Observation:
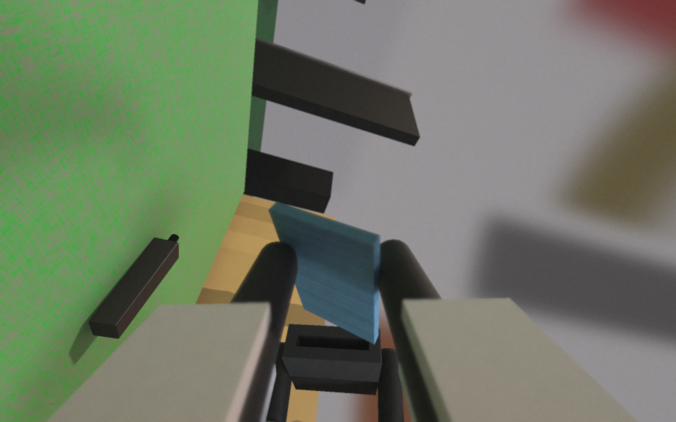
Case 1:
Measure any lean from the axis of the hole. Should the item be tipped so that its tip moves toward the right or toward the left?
Its tip should move toward the left.
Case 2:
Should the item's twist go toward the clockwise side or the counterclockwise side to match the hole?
counterclockwise
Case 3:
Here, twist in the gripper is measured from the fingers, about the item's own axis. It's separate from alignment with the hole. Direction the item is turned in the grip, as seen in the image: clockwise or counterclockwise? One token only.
clockwise
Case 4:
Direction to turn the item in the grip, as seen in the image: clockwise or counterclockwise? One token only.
counterclockwise
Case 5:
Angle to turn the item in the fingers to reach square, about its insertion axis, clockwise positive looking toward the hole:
-30°
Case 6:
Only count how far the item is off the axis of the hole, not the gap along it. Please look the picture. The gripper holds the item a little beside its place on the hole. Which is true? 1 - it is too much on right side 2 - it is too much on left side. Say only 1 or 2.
1
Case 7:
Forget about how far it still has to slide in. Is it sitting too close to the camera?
Yes
